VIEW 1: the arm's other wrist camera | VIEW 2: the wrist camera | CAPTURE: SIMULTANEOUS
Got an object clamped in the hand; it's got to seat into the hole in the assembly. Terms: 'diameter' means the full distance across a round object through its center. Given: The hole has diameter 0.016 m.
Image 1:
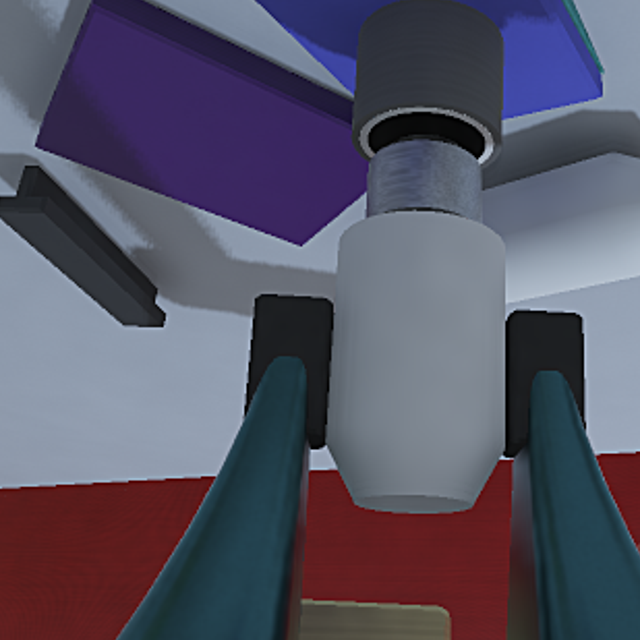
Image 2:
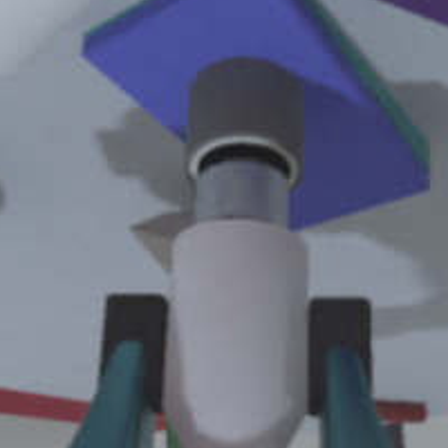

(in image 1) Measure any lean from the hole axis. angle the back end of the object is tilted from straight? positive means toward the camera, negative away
+3.1°
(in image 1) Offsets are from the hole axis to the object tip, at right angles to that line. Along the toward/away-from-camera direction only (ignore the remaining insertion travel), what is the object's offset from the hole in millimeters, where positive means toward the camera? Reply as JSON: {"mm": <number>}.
{"mm": -1}
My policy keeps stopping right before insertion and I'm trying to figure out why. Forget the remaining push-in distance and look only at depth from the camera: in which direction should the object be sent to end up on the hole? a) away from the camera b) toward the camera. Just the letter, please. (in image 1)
b
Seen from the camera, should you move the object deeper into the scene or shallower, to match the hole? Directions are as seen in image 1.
Shallower
